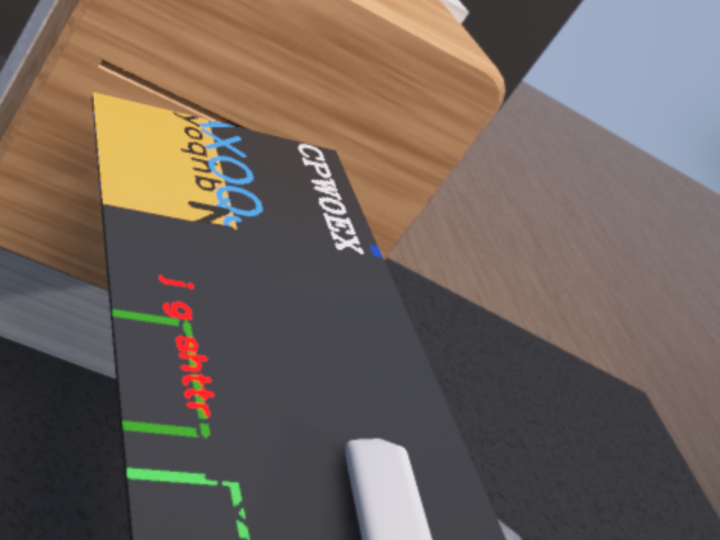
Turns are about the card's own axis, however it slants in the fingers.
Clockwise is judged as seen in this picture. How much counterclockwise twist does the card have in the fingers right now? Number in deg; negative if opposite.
-25
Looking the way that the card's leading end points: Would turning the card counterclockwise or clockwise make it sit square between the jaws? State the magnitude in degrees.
25° counterclockwise
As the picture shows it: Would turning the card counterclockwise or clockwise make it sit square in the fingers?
counterclockwise
